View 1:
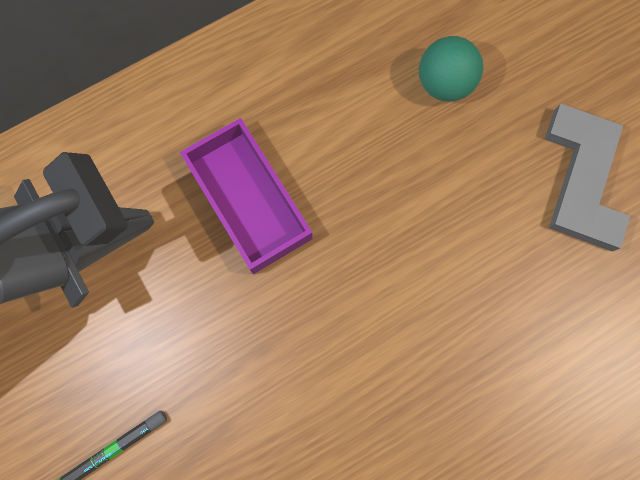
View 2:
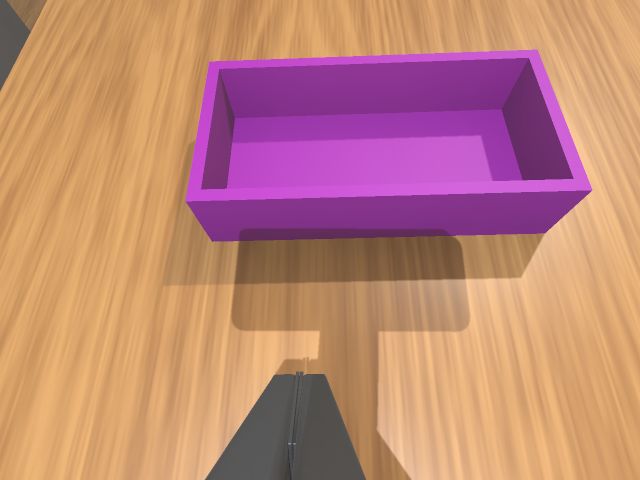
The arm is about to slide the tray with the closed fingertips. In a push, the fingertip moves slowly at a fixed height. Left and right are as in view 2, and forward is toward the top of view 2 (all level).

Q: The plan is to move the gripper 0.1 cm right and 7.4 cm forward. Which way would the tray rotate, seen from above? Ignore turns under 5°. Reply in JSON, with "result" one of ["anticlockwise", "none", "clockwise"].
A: {"result": "clockwise"}

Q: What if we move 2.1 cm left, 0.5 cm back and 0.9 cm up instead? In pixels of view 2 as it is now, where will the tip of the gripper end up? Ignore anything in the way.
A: (204, 411)

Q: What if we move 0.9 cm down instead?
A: (303, 392)

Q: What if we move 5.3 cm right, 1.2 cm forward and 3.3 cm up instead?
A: (571, 309)
